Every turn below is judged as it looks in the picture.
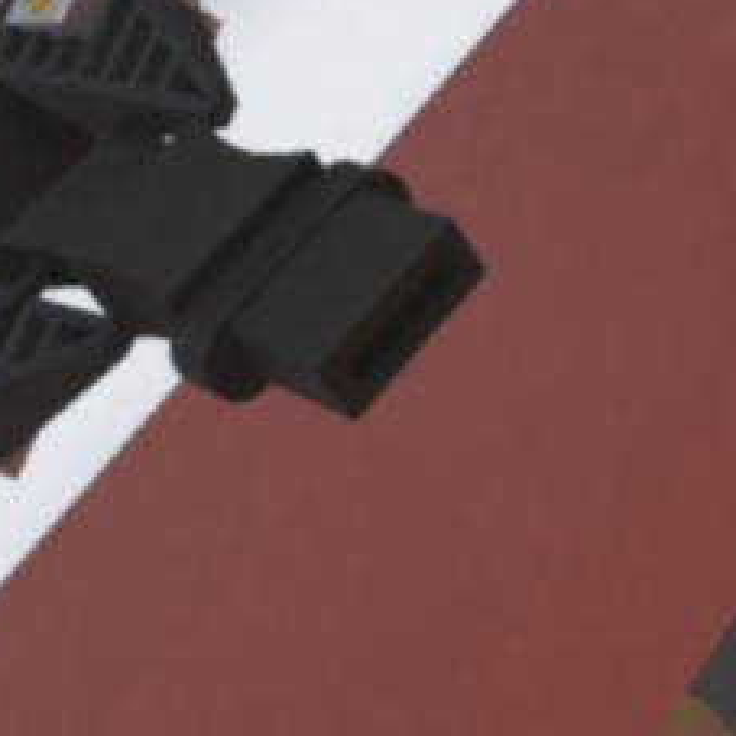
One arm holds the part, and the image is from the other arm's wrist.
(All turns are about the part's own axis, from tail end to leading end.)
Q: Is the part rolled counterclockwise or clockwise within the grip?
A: clockwise
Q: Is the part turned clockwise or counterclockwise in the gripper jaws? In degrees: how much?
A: clockwise, 20°
